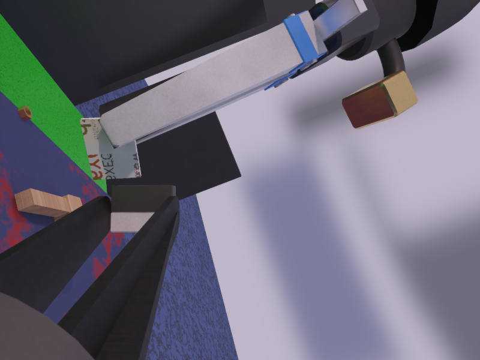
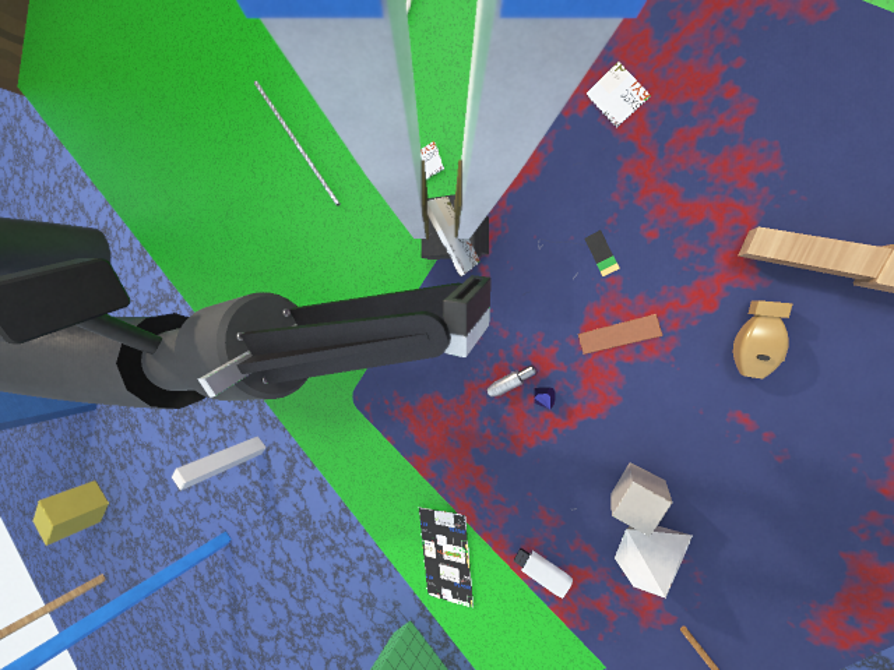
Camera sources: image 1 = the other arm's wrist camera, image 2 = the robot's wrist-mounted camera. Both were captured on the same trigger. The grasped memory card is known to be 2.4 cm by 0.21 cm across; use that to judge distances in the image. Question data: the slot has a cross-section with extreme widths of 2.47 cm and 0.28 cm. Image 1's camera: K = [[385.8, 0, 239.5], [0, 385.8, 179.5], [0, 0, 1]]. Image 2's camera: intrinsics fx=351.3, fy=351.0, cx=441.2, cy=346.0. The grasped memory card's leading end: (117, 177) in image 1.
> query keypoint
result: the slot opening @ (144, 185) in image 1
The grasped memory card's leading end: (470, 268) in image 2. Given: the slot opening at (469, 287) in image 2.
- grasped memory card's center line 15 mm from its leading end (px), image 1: (112, 150)
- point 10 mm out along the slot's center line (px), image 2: (469, 263)
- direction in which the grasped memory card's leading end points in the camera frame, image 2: [0.48, 0.85, 0.23]
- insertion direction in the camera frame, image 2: [0.03, 0.87, 0.50]
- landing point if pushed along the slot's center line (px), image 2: (470, 276)
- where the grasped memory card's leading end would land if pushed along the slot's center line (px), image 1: (117, 185)
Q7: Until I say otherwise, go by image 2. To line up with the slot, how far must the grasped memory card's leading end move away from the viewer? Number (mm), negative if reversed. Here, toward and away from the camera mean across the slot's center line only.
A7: -13.4
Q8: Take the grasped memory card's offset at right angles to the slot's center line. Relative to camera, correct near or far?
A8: Near
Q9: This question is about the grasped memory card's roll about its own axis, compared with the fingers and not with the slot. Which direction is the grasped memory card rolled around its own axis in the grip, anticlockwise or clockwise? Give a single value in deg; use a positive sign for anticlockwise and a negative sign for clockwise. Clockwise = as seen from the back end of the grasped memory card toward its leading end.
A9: -24
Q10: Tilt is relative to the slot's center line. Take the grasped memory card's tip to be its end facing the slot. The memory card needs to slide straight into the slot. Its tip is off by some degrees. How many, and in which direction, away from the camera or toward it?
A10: 13 degrees, toward the camera.
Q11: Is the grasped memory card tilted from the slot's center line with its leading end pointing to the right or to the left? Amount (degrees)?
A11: right, 28 deg
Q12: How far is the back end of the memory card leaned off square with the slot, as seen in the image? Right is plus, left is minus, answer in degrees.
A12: -28°
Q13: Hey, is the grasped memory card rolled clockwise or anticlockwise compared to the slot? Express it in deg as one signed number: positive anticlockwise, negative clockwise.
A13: 4
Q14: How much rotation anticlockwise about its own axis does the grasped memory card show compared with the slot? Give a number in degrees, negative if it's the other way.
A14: 4
